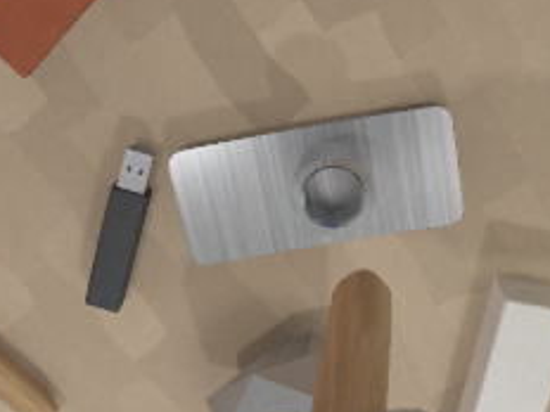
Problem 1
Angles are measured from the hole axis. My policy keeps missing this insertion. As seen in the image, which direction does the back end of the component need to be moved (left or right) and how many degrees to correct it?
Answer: Right, 5 degrees
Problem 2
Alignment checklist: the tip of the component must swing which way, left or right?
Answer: left
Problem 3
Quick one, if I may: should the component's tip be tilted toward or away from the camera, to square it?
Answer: Away
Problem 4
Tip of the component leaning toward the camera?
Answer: Yes
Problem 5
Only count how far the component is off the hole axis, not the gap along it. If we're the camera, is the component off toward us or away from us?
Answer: away from us
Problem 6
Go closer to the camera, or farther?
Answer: Closer.
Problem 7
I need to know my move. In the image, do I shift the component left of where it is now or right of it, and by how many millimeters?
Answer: Left of it, 6.2 mm
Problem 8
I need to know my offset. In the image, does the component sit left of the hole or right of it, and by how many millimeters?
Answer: Right of it, 6.2 mm
